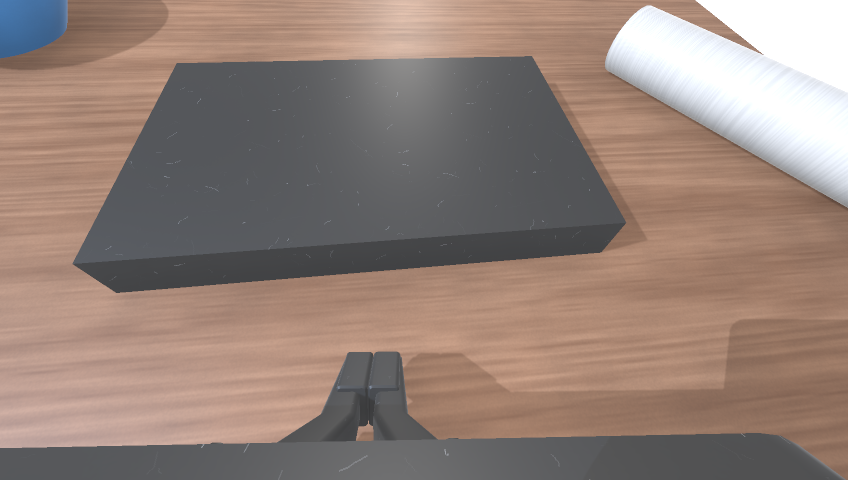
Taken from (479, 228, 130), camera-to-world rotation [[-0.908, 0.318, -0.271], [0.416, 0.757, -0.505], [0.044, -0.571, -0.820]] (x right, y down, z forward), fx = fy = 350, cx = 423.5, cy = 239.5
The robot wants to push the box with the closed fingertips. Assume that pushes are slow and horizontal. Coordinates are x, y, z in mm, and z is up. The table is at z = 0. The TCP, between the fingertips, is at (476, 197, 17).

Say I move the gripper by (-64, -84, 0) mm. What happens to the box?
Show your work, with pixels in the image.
The push goes from (373, 369) to (440, 150).
In the image, it goes mostly up.
The center of mass is at (369, 149). Projected to the push's height, it's at (368, 139).
The push's line passes right of the center of mass.
Pushing up, right of the center of mass, turns it counterclockwise.
Answer: It slides, and turns counterclockwise by about 20° (seen from above).

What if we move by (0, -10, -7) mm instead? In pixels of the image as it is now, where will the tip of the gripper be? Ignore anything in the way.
(365, 345)

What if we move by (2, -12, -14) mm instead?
(360, 350)

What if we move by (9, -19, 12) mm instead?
(321, 311)

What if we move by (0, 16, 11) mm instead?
(391, 413)
